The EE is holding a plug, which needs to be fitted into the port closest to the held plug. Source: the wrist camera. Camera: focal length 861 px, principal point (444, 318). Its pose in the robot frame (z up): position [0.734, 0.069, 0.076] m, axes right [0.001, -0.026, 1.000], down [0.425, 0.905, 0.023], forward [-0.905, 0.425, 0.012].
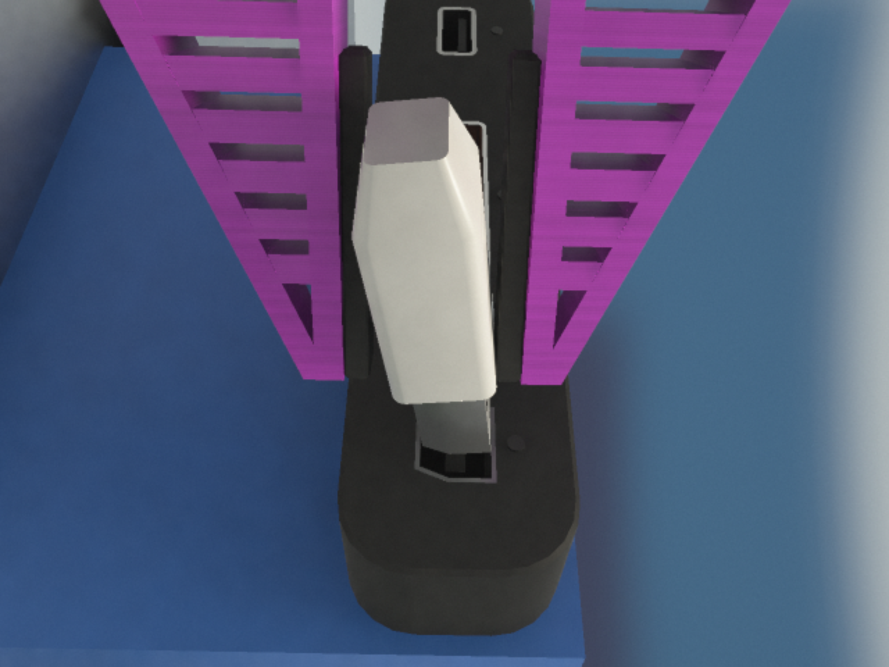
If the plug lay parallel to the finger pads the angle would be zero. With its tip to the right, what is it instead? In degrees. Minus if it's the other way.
7

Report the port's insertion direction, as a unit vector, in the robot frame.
[-0.45, 0.89, 0.00]

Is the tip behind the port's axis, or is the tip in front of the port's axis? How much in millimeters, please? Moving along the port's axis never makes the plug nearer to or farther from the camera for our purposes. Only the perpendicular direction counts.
0.0 mm

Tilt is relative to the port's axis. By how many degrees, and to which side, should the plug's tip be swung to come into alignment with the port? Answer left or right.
8 degrees, left

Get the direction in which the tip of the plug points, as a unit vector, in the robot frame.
[-0.40, 0.91, 0.13]

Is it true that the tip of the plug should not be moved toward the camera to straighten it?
Yes

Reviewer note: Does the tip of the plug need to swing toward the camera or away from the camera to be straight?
The tip needs to swing 2° away from the camera.
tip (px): (456, 423)
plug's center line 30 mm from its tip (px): (422, 219)
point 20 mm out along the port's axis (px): (462, 336)
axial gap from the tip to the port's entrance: 4.3 mm
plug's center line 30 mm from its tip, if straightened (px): (469, 231)
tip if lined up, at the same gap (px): (456, 423)
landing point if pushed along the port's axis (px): (455, 443)
